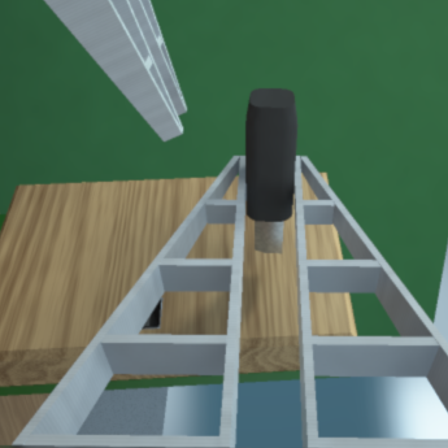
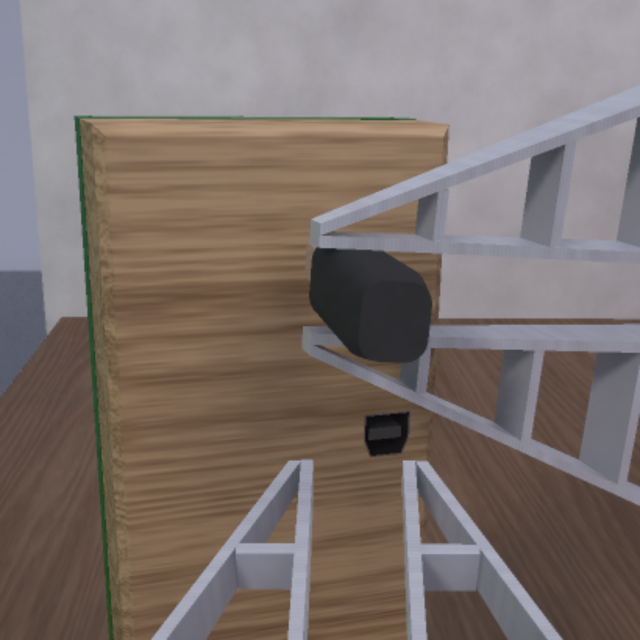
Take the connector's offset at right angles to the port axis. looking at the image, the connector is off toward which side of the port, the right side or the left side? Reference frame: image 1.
the right side

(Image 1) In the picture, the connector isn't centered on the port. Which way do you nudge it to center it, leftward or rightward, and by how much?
Leftward, 34.2 mm

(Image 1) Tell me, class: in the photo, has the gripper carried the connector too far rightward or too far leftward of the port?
It has carried it too far rightward.

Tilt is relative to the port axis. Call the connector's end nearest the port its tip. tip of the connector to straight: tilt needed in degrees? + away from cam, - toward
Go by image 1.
+9°

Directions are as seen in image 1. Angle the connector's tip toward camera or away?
away

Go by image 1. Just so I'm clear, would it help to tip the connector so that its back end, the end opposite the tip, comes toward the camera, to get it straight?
Yes

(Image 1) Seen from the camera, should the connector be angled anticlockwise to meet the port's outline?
Yes

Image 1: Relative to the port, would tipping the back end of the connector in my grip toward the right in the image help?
No

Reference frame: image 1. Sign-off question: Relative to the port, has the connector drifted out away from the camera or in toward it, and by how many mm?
Out away from the camera, 10.3 mm

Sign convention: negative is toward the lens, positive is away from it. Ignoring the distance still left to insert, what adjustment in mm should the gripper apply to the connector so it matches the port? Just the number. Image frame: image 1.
-10.3

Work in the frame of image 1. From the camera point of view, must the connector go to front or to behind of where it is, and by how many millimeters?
To front, 10.3 mm
